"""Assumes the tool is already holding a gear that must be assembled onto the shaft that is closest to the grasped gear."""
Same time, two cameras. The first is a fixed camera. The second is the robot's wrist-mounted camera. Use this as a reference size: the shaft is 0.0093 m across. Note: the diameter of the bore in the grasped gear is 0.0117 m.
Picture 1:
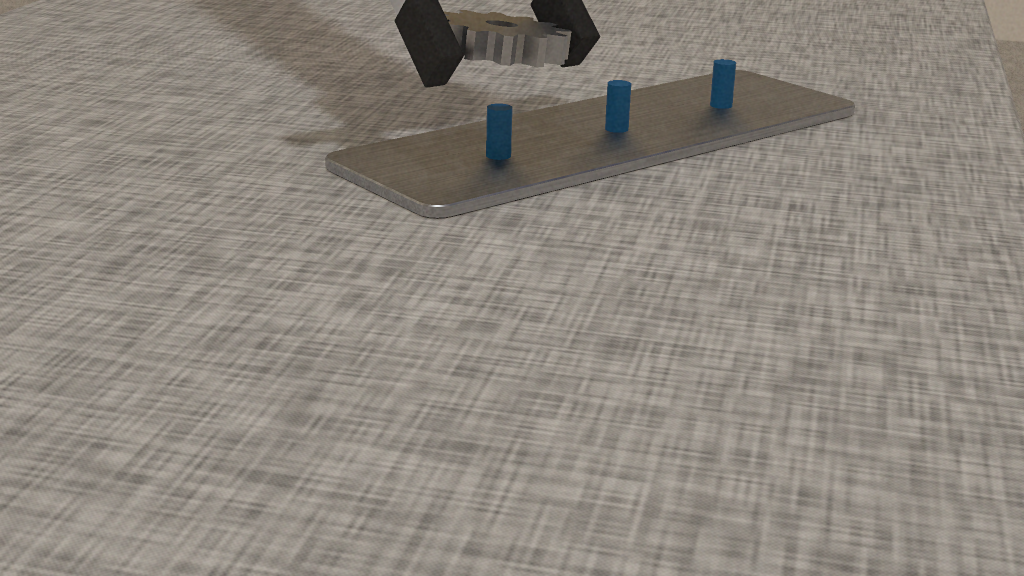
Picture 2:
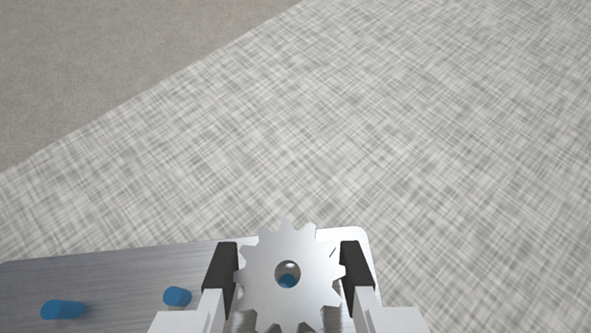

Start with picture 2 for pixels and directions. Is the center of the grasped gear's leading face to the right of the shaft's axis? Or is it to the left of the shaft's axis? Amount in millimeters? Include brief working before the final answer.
Leading end at (290, 276), shaft at (287, 282)
Gap along the axis ≈ 20.7 mm
Pushed straight on, it lands at (290, 281)
Its miss has a component of 2.6 px to the right
Scale that way ≈ 1.9 px/mm
Offset = 2.6 / 1.9 = 1.4 mm
So: 1.4 mm right
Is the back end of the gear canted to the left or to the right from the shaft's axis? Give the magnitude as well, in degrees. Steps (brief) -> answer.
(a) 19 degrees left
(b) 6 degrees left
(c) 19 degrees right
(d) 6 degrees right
Leading end at (290, 276)
10 mm back along its center line: (287, 273)
If it were straight, that would be at (290, 273)
The difference has a component of 2.6 px to the left
At about 2.3 px/mm, that's 2.6 / 2.3 = 1.1 mm
Its back end leans asin(1.1 / 10) = 6° that way, so its leading end points to the right
So: b
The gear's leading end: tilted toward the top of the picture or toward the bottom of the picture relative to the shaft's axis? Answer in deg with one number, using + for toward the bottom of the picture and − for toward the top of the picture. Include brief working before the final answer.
Leading end at (290, 276)
10 mm back along its center line: (287, 273)
If it were straight, that would be at (290, 273)
The difference has a component of 0.1 px toward the bottom of the picture
At about 2.44 px/mm, that's 0.1 / 2.44 = 0.0 mm
Its back end leans asin(0.0 / 10) = 0° that way
So: 0
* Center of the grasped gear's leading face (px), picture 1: (498, 51)
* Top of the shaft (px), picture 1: (499, 107)
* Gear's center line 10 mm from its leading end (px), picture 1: (501, 23)
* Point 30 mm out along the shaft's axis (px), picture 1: (501, 25)
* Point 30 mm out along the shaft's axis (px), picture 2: (287, 275)
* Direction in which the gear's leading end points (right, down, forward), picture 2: [0.10, 0.46, 0.88]
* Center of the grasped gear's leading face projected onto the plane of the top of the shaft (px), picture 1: (497, 107)
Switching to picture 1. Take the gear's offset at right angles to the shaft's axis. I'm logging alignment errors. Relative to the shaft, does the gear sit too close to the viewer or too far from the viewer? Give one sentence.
It sits too close to the viewer.
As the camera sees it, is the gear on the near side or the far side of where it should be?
the near side
